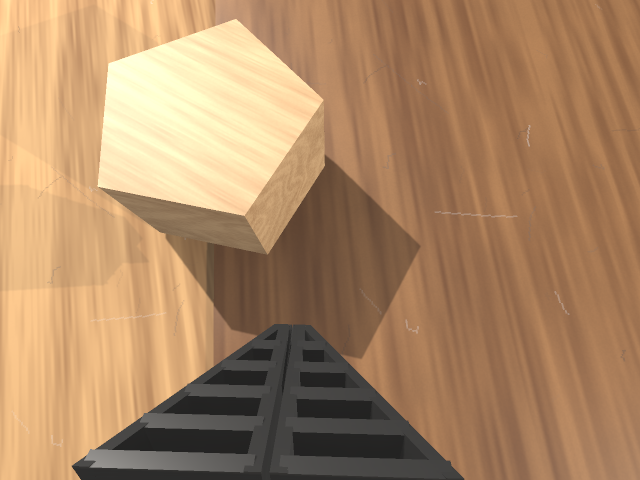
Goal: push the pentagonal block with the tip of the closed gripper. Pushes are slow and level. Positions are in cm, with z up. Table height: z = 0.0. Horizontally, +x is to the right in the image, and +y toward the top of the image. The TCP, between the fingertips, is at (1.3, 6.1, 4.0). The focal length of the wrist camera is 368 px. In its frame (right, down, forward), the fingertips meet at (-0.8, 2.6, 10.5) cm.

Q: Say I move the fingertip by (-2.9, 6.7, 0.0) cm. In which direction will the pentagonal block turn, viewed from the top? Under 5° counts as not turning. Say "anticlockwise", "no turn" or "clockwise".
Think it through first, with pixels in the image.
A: The push goes from (292, 332) to (211, 129).
In the image, it goes mostly up.
The center of mass is at (221, 148). Projected to the push's height, it's at (207, 120).
The push's line passes through the center of mass.
Pushing up, through the center of mass, slides it with almost no turn.
Answer: no turn
